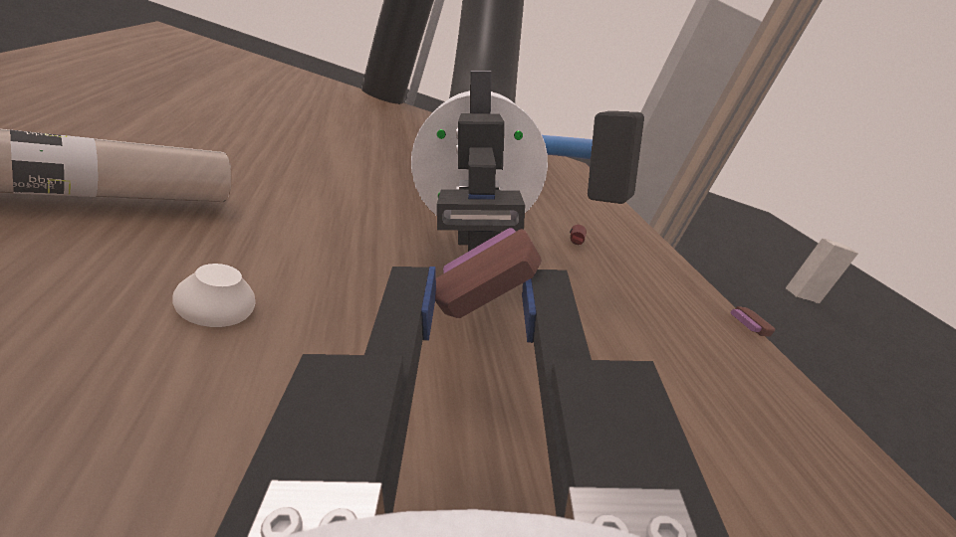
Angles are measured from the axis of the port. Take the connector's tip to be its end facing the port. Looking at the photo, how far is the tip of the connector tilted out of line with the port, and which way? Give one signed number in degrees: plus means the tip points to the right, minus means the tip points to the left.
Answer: -6°
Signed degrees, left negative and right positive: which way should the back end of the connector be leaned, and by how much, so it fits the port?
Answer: -6°
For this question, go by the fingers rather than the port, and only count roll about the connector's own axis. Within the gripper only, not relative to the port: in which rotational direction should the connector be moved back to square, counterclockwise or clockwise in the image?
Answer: Clockwise
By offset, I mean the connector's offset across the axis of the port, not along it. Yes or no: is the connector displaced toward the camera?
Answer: No
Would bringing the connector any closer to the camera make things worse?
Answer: No
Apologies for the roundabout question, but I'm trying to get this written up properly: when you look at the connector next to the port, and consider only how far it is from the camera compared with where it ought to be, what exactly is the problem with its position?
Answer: It's too far from the camera
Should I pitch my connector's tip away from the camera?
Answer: Yes.
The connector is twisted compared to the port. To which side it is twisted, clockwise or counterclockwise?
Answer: Counterclockwise
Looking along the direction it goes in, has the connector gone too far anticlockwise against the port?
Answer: Yes
